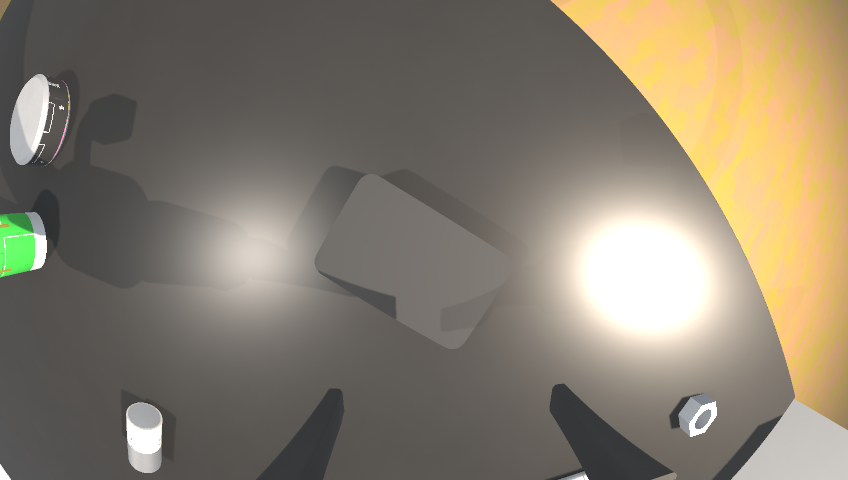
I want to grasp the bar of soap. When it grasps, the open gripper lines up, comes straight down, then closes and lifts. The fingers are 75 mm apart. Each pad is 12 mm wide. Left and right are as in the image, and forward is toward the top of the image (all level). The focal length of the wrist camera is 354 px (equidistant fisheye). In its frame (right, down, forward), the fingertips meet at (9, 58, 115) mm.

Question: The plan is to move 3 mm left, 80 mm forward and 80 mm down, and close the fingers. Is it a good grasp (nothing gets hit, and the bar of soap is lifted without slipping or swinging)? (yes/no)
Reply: no

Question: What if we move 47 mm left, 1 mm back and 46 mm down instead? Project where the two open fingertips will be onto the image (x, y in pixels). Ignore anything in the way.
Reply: (270, 348) and (420, 355)

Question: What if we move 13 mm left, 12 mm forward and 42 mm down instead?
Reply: (332, 330) and (496, 331)

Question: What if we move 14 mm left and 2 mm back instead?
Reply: (306, 403) and (513, 405)

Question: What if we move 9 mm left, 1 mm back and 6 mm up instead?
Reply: (314, 411) and (530, 411)
